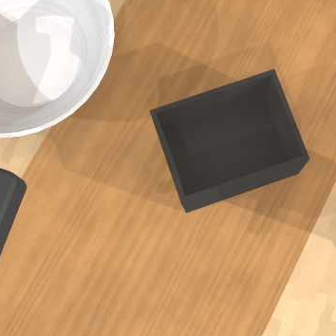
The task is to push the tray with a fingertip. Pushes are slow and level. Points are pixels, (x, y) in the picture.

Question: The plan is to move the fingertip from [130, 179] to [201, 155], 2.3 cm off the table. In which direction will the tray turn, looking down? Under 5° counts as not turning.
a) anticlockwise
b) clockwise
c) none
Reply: c
